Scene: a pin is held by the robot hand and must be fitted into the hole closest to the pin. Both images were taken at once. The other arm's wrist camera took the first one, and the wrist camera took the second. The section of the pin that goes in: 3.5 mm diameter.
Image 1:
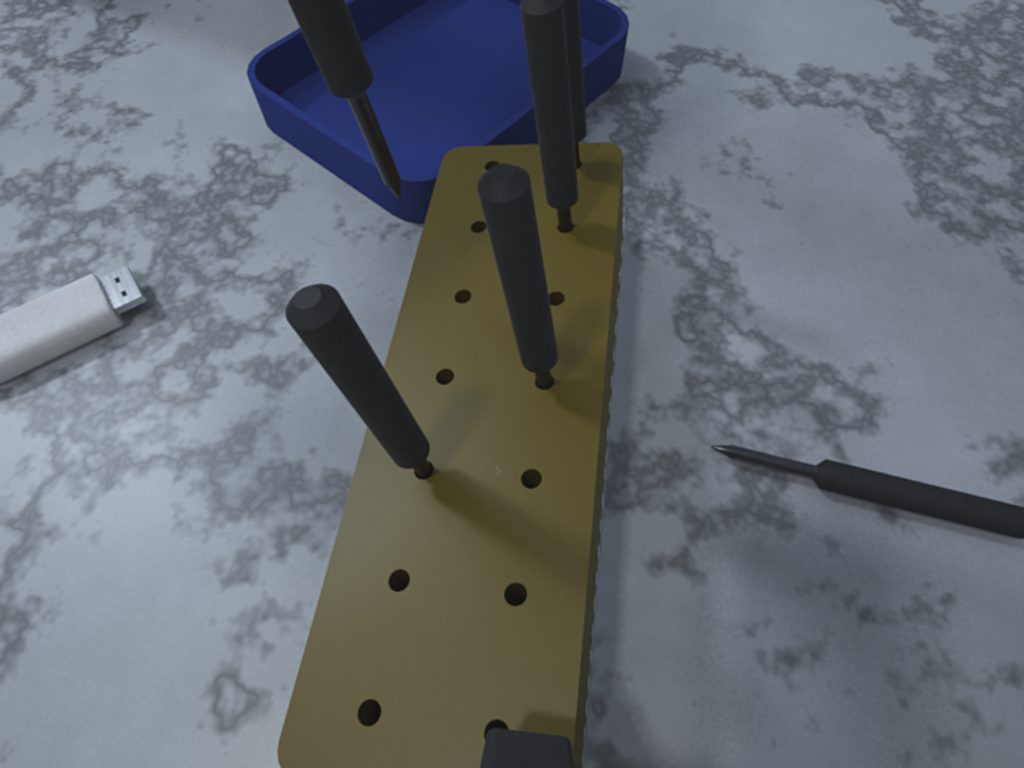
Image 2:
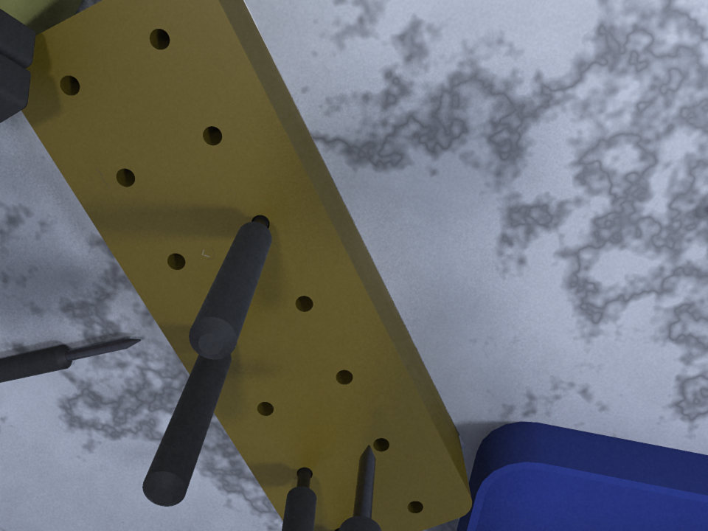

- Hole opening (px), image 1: (462, 296)
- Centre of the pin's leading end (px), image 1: (399, 197)
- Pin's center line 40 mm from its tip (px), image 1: (324, 18)
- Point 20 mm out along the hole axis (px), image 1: (443, 240)
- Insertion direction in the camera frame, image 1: [0.15, 0.51, 0.85]
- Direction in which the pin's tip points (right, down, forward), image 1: [0.14, 0.43, 0.89]
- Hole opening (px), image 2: (344, 377)
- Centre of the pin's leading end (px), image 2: (369, 446)
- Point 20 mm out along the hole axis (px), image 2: (341, 421)
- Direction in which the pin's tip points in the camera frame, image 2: [0.07, -0.32, 0.94]
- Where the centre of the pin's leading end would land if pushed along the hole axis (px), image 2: (368, 369)
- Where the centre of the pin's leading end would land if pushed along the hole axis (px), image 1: (437, 293)
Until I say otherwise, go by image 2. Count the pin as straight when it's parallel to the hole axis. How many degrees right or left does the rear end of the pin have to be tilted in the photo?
3° right.
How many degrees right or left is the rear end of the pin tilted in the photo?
3° left.
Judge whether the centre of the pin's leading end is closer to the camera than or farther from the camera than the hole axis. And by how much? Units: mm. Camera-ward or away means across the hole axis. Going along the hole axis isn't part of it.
Closer, 2.4 mm
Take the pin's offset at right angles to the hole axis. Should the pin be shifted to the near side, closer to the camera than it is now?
No
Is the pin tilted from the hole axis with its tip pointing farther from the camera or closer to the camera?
Farther
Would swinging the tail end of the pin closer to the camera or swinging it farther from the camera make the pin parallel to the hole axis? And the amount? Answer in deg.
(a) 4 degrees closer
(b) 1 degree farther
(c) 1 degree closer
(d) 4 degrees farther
d
